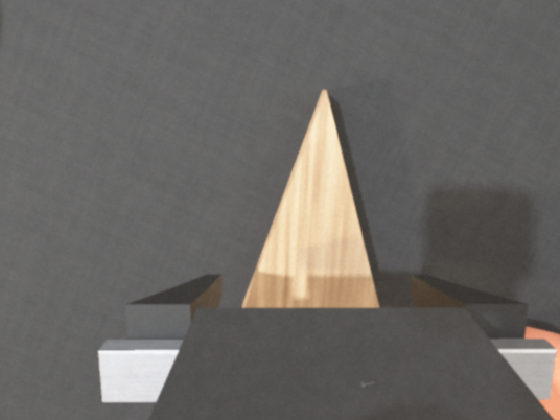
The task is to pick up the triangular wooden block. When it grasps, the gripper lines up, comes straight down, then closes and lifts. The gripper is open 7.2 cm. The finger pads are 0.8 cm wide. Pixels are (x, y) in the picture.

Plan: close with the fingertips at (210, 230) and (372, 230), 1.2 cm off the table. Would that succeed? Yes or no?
Yes
